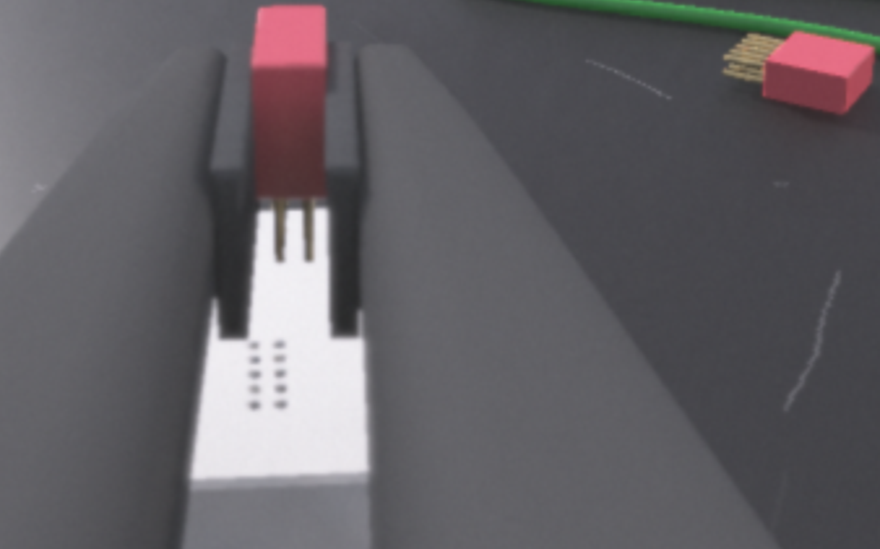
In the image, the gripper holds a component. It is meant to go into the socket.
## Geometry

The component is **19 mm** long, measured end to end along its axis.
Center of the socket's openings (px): (267, 373)
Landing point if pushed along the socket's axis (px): (300, 417)
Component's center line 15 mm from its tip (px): (291, 79)
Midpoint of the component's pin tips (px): (295, 232)
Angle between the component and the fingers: 90°
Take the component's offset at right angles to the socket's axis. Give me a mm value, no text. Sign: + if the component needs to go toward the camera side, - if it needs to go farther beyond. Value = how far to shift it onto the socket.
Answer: -7.3
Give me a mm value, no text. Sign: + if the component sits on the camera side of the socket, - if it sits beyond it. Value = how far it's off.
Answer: 7.3
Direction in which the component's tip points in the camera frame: [0.02, 0.95, 0.30]
